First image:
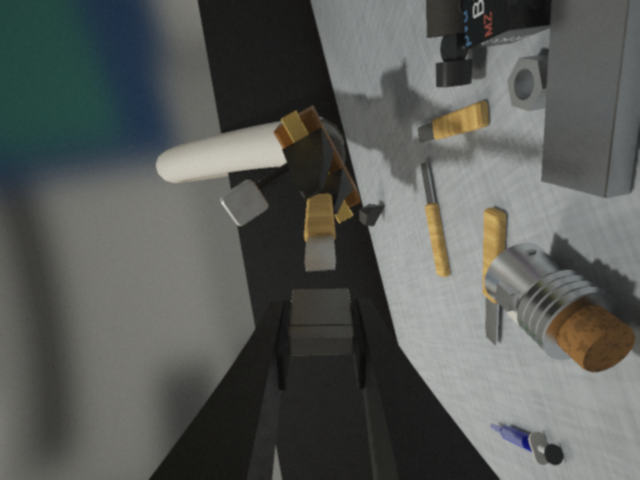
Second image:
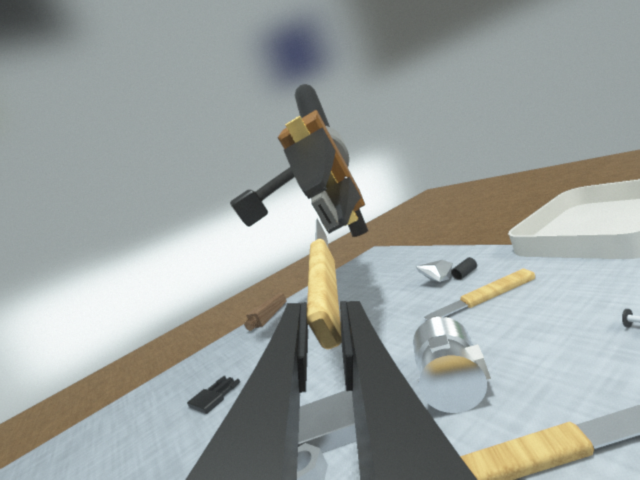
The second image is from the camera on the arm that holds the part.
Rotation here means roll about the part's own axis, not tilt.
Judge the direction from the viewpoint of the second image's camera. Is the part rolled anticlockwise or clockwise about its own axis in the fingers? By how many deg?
anticlockwise, 25°

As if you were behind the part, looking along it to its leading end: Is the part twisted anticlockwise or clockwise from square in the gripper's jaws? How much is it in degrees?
anticlockwise, 25°

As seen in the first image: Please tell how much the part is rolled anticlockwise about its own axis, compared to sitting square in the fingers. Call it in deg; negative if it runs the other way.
-25

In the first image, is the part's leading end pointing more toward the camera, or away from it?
toward
